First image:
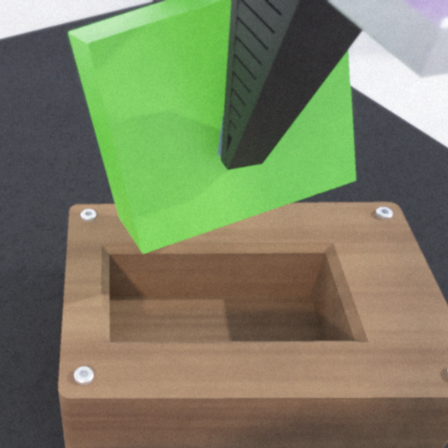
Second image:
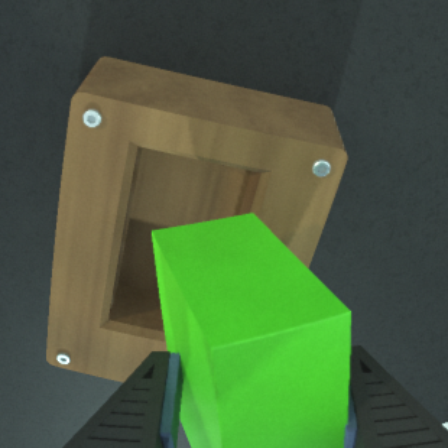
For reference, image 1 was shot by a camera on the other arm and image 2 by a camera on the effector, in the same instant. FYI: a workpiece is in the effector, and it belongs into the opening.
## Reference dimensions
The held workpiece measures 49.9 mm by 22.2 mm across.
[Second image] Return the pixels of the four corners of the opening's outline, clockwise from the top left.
(136, 150), (261, 177), (211, 345), (107, 324)
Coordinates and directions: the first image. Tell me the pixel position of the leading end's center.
(230, 200)
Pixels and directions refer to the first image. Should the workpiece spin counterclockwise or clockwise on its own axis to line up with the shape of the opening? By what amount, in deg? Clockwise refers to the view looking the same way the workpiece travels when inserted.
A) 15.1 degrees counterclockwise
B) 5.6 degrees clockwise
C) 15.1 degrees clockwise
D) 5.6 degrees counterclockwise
C
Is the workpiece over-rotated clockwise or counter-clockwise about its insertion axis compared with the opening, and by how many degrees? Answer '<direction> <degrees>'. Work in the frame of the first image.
counter-clockwise 15.1
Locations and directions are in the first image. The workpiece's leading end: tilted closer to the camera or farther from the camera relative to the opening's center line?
Closer
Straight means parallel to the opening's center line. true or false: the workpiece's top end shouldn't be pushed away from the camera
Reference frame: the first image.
true
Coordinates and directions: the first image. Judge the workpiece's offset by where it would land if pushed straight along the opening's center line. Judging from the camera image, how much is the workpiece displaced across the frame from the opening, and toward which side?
2.5 mm toward the left
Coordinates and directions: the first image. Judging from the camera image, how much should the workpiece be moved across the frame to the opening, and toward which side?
2.5 mm toward the right
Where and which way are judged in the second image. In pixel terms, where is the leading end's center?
(212, 319)
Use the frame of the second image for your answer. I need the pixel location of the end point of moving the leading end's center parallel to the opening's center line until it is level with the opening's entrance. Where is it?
(215, 267)
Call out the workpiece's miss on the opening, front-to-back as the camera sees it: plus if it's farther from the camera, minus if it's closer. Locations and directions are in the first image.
+9.6 mm
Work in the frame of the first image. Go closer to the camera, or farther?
Closer.
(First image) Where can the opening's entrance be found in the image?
(225, 289)
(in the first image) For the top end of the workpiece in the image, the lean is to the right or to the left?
left
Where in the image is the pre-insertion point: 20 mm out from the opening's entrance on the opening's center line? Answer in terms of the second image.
(168, 312)
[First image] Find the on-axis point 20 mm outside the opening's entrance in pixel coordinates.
(237, 228)
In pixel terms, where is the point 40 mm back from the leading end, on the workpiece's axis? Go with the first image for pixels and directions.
(200, 21)
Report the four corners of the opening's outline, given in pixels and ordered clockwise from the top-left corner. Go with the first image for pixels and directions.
(109, 248), (327, 247), (357, 335), (109, 336)
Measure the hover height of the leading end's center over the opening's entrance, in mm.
19.7 mm
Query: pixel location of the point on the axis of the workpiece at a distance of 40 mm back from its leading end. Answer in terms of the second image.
(278, 431)
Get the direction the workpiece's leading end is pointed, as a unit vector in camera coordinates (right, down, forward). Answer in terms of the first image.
[0.26, 0.82, 0.50]
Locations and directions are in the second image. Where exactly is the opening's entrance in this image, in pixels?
(176, 259)
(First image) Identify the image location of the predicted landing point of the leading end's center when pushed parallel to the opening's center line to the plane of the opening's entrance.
(220, 260)
